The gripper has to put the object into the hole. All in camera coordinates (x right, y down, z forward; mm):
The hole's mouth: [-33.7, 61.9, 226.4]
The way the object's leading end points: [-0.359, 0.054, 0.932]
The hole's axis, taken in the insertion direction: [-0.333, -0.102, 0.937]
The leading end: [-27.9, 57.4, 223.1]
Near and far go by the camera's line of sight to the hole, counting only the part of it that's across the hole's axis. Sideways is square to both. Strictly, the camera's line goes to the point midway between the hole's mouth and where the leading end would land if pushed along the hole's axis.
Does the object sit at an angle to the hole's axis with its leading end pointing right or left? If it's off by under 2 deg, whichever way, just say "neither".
Left

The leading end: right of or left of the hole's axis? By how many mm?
Right, 6.2 mm

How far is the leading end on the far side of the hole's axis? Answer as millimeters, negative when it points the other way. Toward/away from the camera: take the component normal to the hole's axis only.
-2.2

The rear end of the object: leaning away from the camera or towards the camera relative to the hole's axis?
Towards
